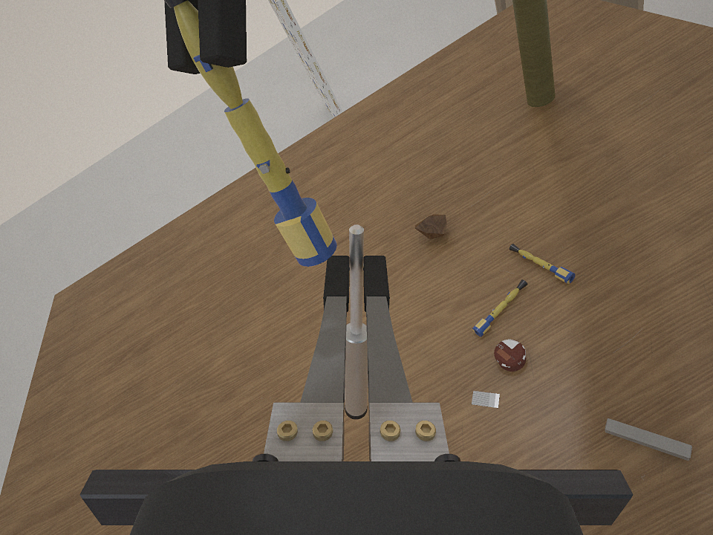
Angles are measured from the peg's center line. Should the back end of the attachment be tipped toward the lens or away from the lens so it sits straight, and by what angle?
Toward the lens, 5°
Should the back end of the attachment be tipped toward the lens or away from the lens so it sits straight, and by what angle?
Toward the lens, 5°
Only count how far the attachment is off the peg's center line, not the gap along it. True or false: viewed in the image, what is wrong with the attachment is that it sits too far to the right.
False
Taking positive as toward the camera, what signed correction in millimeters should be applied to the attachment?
-15.6 mm
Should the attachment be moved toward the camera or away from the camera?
away from the camera
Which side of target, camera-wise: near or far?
Near.
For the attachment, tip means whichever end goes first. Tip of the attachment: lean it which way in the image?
Left
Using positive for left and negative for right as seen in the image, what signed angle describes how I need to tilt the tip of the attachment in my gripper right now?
20°
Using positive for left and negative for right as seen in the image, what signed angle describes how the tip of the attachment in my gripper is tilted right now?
-20°
